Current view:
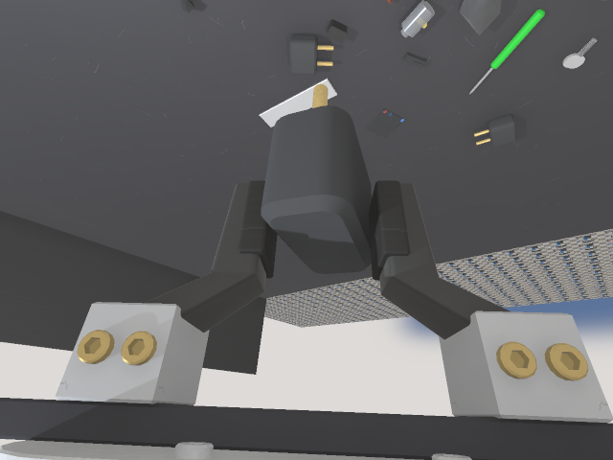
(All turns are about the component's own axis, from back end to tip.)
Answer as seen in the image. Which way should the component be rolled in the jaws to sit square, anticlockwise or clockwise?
Clockwise
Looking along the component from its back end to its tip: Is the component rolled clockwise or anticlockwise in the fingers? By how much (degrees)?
Anticlockwise, 17°
